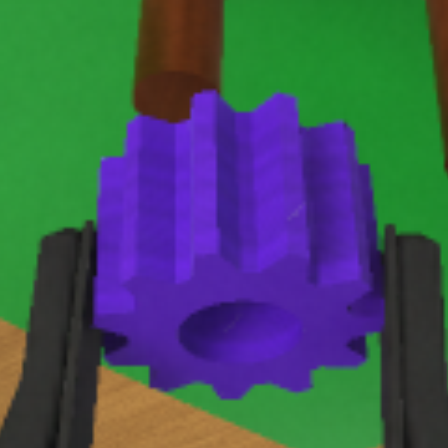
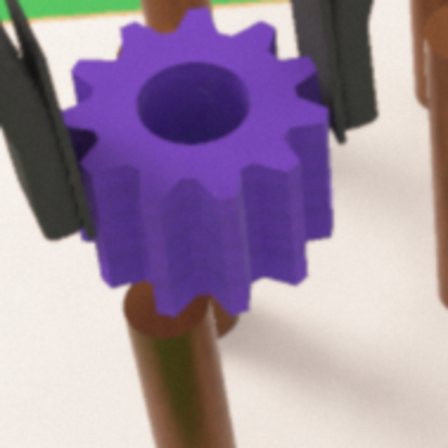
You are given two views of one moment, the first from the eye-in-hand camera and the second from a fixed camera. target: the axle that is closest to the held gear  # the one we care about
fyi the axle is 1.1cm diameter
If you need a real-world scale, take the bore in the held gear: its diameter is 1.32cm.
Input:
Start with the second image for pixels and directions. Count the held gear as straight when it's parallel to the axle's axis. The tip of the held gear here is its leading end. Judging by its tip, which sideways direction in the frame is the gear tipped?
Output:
Left
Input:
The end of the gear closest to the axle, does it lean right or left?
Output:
It leans left.
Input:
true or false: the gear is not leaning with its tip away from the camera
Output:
true
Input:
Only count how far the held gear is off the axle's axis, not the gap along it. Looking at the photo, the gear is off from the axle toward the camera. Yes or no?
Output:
No
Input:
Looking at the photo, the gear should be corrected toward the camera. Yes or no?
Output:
Yes
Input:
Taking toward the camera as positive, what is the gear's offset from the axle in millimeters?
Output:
-2.0 mm
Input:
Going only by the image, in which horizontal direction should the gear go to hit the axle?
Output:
Leftward
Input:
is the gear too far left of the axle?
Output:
no
